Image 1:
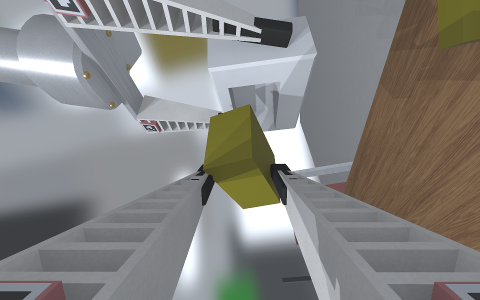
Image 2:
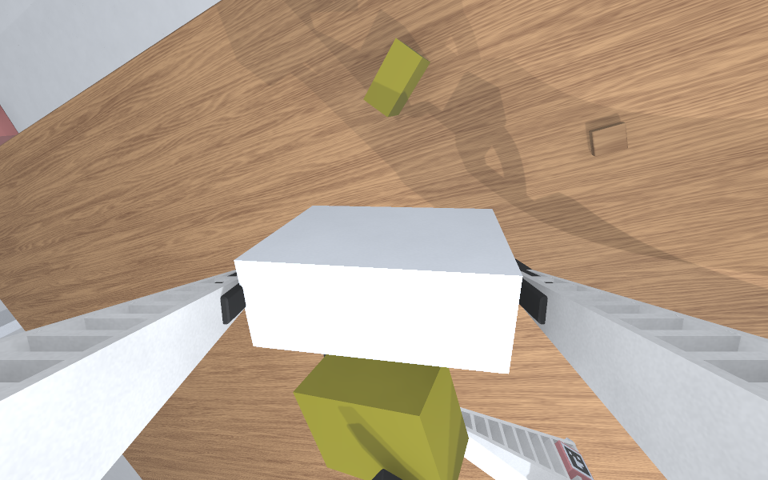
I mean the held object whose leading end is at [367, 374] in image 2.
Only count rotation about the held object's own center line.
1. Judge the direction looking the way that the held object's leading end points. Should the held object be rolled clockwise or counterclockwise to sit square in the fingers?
Clockwise

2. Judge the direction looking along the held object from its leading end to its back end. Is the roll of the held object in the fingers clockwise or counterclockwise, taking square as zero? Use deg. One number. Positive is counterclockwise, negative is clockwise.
-22

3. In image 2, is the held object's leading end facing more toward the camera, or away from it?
Toward
